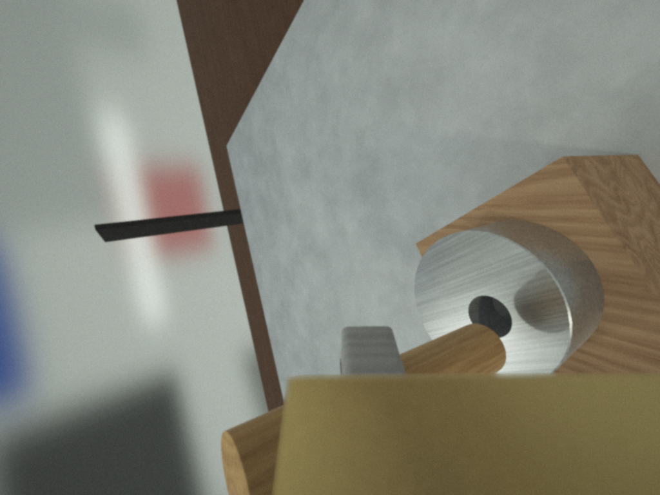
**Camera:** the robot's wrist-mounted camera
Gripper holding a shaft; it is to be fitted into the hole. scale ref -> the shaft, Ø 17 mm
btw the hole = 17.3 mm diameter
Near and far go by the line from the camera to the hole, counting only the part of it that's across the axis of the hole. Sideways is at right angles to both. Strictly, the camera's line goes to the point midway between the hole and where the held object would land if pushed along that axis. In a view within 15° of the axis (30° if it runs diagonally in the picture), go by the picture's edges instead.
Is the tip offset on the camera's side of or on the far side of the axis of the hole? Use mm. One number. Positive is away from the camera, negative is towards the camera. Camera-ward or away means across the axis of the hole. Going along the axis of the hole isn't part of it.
-2

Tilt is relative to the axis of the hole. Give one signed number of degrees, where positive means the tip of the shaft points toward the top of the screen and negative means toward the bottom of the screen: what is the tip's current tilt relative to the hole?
-3

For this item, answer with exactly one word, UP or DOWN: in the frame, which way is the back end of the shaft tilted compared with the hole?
UP

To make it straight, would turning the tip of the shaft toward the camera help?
Yes

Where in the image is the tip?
[480, 348]

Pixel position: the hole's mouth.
[488, 316]

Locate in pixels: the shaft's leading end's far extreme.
[462, 357]

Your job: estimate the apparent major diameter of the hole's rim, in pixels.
49

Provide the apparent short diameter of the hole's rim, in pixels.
36

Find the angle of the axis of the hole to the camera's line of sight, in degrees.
36

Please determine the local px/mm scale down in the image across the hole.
2.8

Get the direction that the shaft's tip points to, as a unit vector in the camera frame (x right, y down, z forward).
[0.81, -0.09, 0.58]

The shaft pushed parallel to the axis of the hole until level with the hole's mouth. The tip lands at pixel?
[506, 330]

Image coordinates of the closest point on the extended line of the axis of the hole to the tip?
[461, 331]
